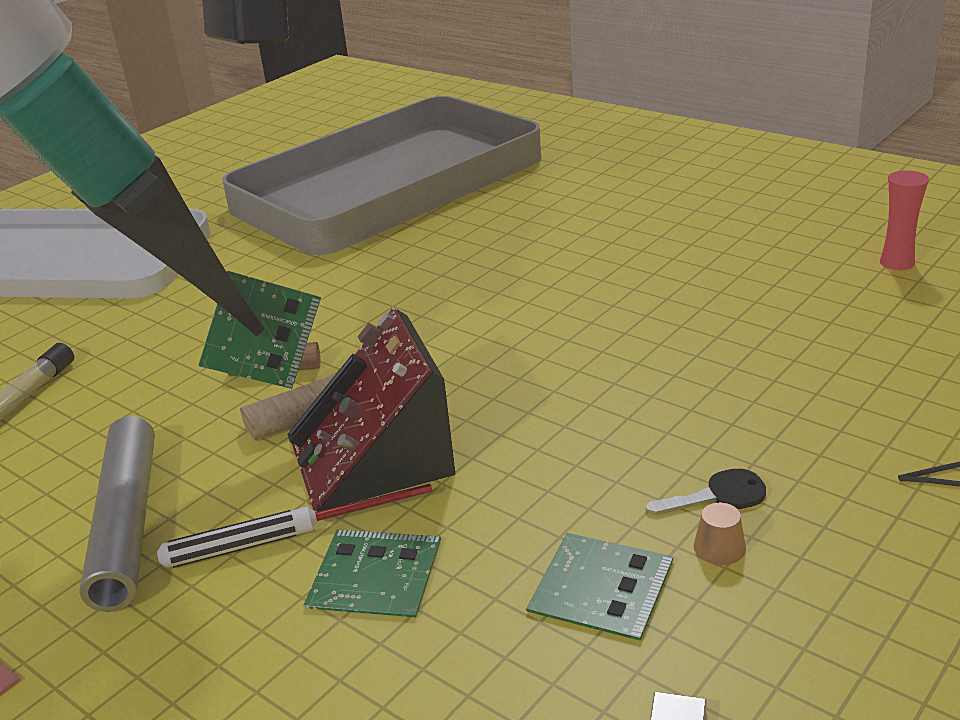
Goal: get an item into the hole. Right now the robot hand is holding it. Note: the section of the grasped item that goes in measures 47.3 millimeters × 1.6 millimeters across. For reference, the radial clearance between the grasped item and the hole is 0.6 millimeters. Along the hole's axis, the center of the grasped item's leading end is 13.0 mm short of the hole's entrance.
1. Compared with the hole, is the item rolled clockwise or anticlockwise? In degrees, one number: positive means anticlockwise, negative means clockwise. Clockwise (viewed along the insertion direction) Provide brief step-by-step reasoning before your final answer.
Across its leading end, its midline runs from (292, 387) to (320, 297)
Matched to the hole, that would run from (289, 383) to (323, 301)
So it's rolled about 15° anticlockwise
Answer: 15
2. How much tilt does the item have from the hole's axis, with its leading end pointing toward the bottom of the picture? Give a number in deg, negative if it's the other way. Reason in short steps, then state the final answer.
Leading end at (306, 343)
30 mm back along its center line: (247, 327)
If it were straight, that would be at (255, 314)
The difference has a component of 15.9 px toward the bottom of the picture
At about 2.11 px/mm, that's 15.9 / 2.11 = 7.5 mm
Its tail end leans asin(7.5 / 30) = 14° that way, so its leading end points toward the top of the picture
Answer: -14
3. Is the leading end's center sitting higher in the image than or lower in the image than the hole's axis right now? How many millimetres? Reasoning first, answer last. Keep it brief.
Leading end at (306, 343), hole at (321, 397)
Gap along the axis ≈ 13.0 mm
Pushed straight in, it lands at (327, 355)
Its miss has a component of 40.4 px toward the top of the picture
Scale that way ≈ 2.06 px/mm
Offset = 40.4 / 2.06 = 19.6 mm
Answer: 19.6 mm higher
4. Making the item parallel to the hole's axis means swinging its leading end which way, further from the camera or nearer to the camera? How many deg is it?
8 degrees further
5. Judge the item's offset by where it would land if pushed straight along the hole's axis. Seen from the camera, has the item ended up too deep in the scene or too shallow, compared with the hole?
Too deep
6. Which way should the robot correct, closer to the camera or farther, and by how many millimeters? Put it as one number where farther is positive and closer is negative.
-17.1 mm
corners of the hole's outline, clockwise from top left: (351, 358), (352, 361), (291, 436), (290, 433)
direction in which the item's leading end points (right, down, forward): [0.87, 0.24, 0.43]
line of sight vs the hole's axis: 63 degrees
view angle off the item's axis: 73 degrees
